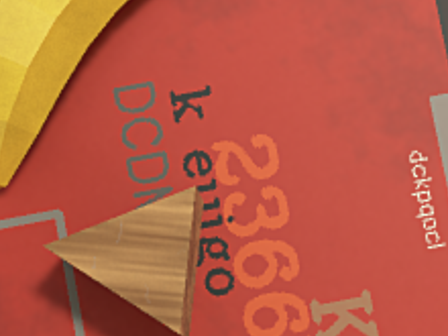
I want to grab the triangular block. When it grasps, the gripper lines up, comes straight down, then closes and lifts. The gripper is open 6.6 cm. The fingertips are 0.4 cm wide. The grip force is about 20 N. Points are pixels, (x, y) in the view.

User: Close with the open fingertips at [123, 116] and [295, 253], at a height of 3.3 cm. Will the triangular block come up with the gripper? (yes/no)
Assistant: no
